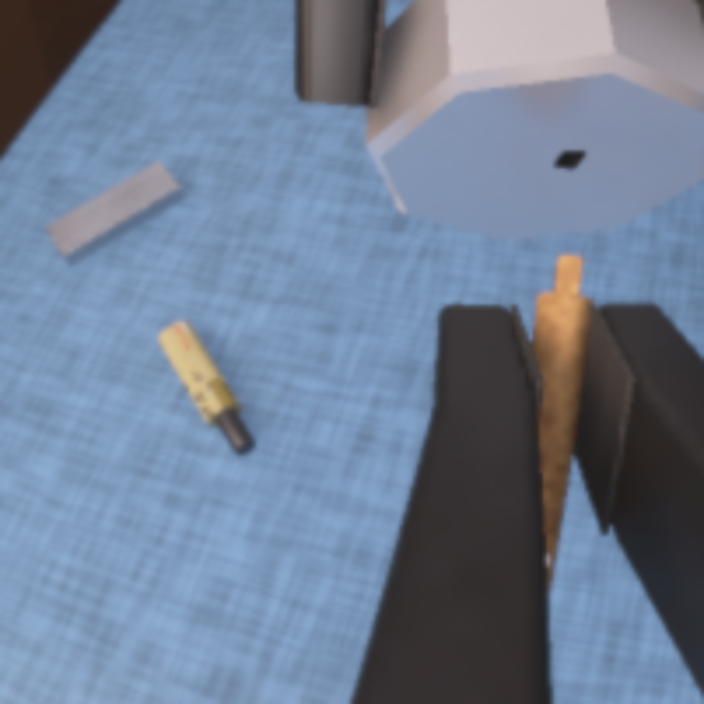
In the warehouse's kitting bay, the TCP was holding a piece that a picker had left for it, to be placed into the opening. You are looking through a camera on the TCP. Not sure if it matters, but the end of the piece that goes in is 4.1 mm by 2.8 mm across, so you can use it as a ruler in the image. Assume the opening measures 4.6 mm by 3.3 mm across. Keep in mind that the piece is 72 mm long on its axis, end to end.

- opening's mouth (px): (569, 159)
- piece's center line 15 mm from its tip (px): (554, 385)
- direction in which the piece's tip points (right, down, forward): [0.16, -0.95, 0.27]
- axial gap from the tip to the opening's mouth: 11.7 mm
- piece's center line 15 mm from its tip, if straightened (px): (581, 381)
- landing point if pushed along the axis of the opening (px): (561, 171)

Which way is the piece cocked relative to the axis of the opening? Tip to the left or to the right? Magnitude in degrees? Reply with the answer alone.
12 degrees right

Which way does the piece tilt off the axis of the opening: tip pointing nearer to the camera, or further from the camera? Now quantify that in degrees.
13 degrees nearer

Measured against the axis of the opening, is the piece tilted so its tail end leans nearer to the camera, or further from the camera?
further

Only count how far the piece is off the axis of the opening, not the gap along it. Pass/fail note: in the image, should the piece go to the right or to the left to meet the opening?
To the right

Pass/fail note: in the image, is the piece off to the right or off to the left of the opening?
Off to the left

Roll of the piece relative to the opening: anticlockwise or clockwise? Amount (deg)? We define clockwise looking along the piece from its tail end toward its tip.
Can't tell exactly from this view: somewhere between 23 degrees clockwise and 24 degrees anticlockwise. A closer look or another angle would help.
